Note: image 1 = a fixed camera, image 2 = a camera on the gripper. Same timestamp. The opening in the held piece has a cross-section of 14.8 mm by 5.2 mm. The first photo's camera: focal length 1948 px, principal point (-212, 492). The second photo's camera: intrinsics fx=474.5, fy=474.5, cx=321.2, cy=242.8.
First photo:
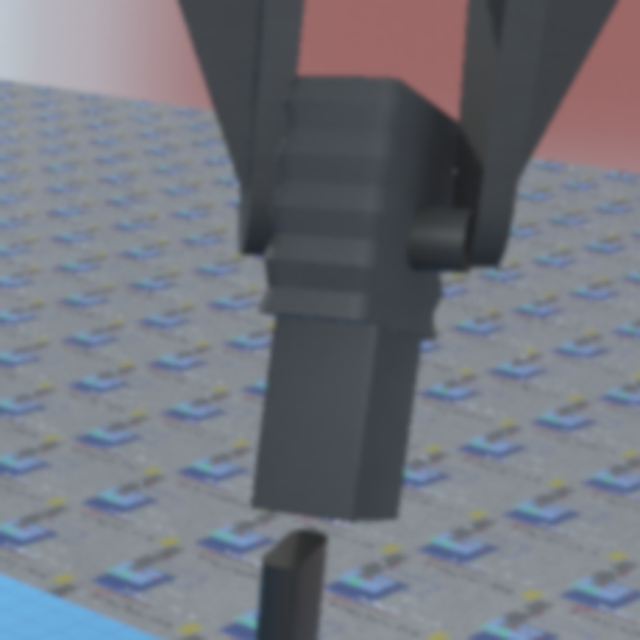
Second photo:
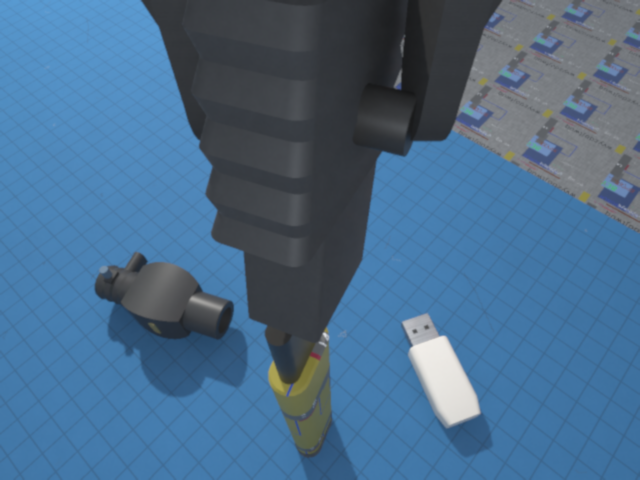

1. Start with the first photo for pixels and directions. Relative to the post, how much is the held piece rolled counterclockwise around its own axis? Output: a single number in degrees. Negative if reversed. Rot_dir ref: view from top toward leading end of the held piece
0
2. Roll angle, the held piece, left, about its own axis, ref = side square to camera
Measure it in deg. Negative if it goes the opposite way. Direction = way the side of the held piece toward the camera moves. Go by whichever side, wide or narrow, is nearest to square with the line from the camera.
15
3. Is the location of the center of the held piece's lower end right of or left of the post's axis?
right
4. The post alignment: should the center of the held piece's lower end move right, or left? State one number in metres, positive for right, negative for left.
-0.003
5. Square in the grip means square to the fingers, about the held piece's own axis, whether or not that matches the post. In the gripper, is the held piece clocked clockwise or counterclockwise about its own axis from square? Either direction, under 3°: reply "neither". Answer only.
clockwise
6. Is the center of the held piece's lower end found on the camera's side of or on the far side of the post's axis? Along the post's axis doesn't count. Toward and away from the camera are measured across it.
far side
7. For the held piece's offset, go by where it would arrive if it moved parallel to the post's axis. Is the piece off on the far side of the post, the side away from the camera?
Yes
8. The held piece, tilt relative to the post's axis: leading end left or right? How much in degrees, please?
left, 2°
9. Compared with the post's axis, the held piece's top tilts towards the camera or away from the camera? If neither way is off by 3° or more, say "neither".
away
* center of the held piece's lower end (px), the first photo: (325, 514)
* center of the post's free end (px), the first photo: (295, 547)
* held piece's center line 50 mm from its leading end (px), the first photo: (380, 107)
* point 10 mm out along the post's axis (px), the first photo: (302, 470)
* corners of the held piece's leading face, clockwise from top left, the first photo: (247, 508), (300, 506), (399, 520), (353, 523)
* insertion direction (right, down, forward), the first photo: [0.00, 0.94, 0.34]
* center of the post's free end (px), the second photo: (290, 309)
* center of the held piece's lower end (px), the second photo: (309, 286)
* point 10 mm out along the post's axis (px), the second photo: (285, 284)
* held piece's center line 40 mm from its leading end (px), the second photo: (319, 61)
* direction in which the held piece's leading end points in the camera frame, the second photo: [-0.05, 0.75, 0.66]
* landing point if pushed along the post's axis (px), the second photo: (310, 295)
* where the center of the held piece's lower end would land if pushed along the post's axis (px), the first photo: (323, 541)
